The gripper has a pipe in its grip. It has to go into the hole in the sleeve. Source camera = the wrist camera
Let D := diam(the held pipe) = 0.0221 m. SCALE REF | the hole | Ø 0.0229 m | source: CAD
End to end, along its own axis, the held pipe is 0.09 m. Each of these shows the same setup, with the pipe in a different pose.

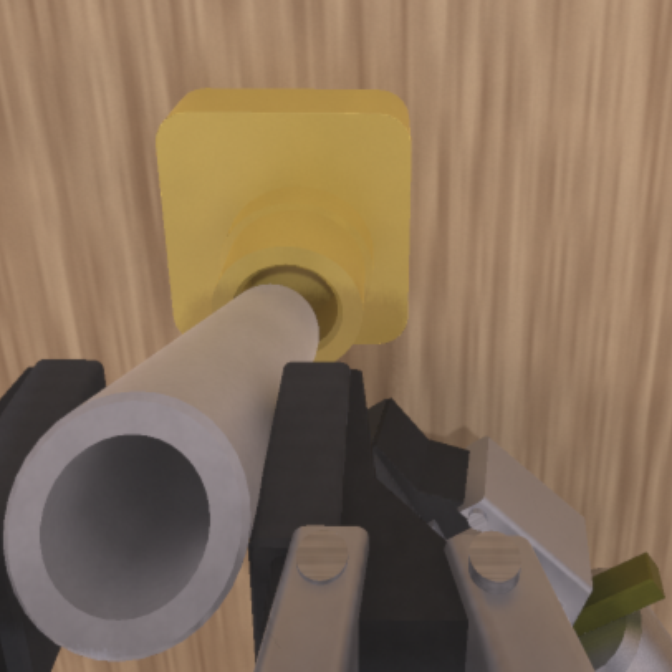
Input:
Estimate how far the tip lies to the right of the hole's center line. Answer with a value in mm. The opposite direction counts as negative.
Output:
-2.9
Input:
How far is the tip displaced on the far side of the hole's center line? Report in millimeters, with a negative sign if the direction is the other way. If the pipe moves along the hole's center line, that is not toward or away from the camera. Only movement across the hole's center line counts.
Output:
2.0
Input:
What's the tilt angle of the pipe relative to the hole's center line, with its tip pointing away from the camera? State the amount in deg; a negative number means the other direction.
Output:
28.7
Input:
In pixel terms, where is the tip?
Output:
(268, 336)

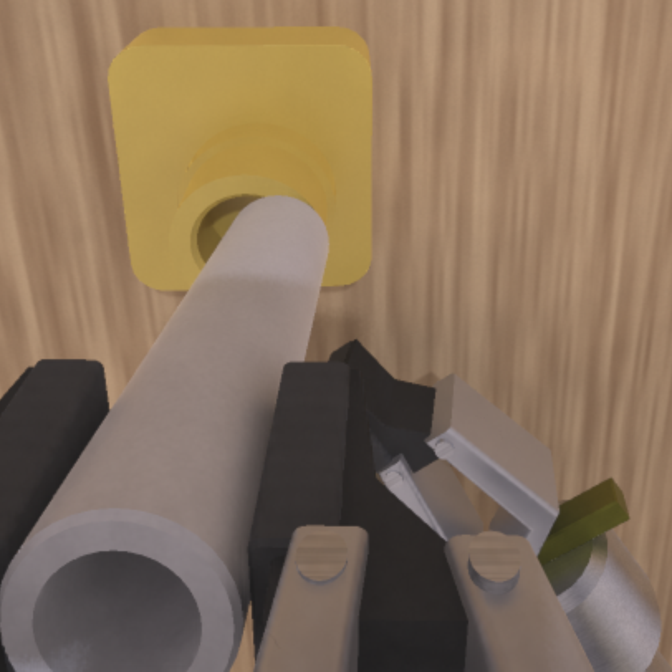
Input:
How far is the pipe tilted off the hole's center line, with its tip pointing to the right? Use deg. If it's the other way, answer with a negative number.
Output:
5.8
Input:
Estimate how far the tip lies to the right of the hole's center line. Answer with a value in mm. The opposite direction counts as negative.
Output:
6.7
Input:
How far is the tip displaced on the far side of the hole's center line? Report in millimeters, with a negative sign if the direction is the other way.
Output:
-3.0
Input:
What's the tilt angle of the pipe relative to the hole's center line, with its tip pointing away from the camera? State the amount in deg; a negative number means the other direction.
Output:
10.0
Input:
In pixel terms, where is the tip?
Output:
(278, 243)

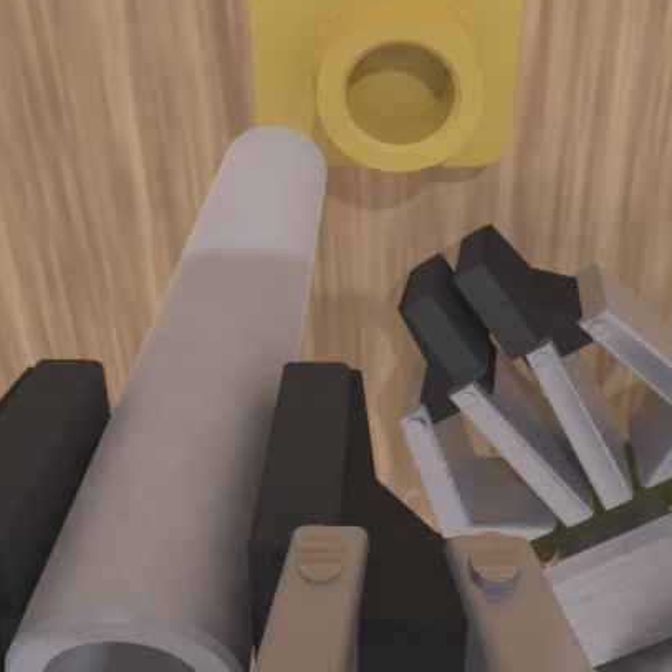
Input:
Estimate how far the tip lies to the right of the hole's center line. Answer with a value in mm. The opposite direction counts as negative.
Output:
-23.5
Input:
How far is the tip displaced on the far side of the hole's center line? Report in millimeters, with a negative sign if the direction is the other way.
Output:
20.9
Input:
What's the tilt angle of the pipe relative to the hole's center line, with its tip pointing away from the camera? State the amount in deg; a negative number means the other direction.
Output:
-2.3
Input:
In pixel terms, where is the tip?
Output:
(275, 171)

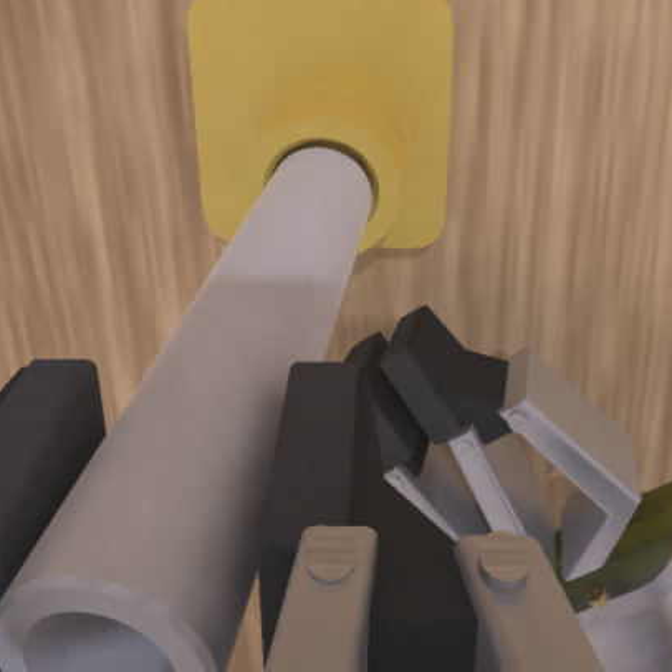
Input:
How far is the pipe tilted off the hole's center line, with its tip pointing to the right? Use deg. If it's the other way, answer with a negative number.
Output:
4.9
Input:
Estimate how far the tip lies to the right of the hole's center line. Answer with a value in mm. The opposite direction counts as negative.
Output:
0.3
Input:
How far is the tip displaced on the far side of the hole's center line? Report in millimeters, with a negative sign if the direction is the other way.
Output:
0.0
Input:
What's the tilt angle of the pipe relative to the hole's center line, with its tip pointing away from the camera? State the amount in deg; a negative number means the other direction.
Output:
-1.6
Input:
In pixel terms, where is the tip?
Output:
(321, 194)
